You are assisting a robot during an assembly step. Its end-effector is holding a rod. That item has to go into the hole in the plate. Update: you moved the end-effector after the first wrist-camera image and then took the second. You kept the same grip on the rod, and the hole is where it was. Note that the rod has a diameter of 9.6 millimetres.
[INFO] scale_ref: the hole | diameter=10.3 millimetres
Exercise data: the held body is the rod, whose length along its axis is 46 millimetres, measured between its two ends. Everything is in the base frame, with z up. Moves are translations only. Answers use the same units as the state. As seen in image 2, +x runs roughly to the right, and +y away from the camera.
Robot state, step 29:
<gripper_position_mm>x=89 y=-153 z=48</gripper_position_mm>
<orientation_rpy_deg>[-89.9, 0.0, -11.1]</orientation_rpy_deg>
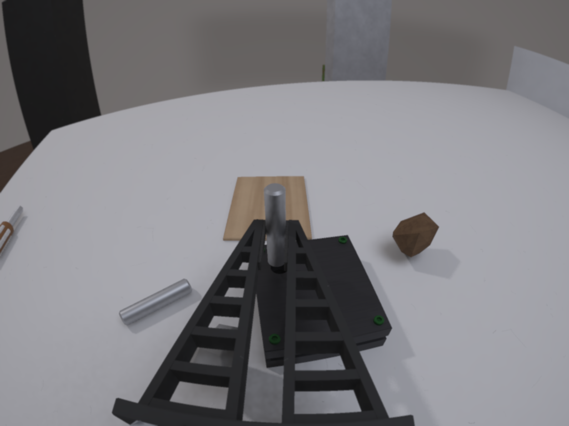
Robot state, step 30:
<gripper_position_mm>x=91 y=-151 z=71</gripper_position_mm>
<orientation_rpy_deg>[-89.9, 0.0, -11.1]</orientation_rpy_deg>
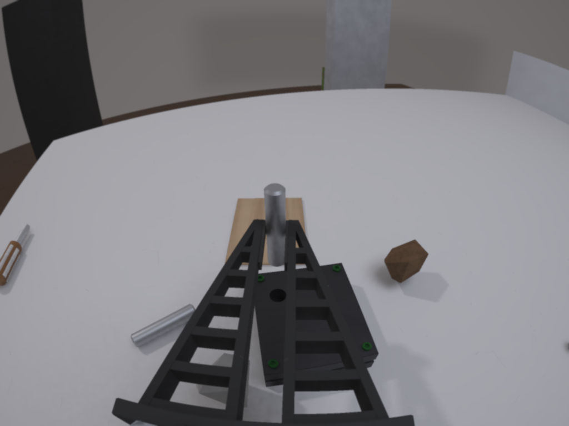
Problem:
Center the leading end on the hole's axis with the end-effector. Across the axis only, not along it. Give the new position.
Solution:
x=91 y=-151 z=71
